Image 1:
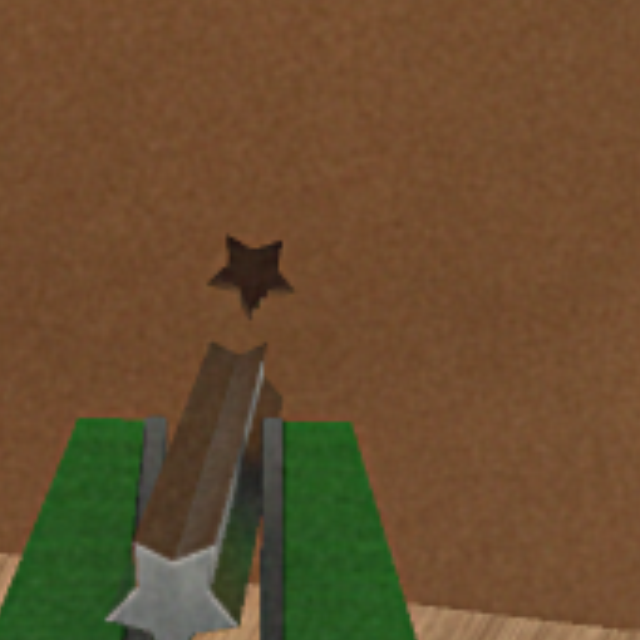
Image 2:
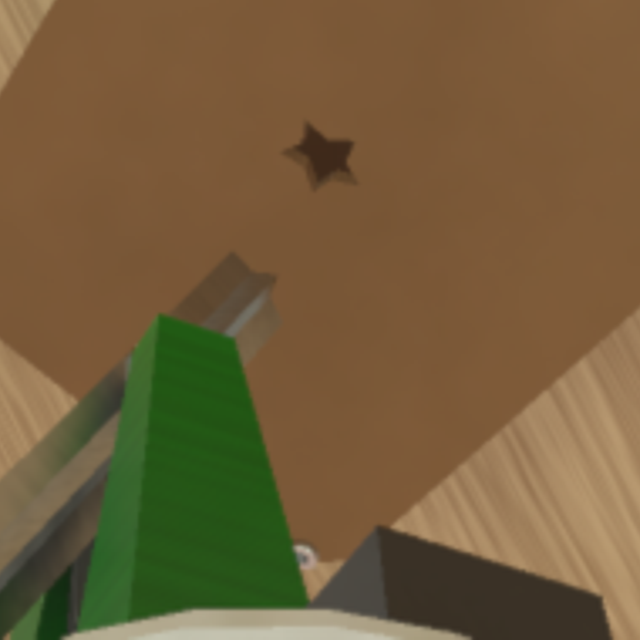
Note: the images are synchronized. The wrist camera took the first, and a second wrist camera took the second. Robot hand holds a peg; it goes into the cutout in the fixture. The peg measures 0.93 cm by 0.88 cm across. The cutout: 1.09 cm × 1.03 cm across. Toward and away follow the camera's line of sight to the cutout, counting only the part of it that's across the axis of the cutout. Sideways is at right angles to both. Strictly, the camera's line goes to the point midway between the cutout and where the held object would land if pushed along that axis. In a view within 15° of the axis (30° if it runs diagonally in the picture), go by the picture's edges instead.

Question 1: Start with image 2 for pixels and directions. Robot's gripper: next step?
Tilt the peg's back end 10° right and 2° farther from the camera, pivoting on its tip. Roll it 4° clockwise, as seen from its back end. Shift the peg 1.5 mm farther from the camera. Then push it straight in.
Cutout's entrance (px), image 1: [251, 274]
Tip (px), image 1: [238, 381]
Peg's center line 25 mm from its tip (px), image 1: [212, 468]
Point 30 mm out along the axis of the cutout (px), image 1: [218, 395]
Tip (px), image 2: [249, 290]
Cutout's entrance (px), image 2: [322, 158]
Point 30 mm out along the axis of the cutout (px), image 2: [230, 319]
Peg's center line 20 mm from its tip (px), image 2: [147, 397]
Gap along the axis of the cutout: 26.4 mm
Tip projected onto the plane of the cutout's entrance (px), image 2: [328, 151]
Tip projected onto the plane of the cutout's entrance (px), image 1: [264, 276]
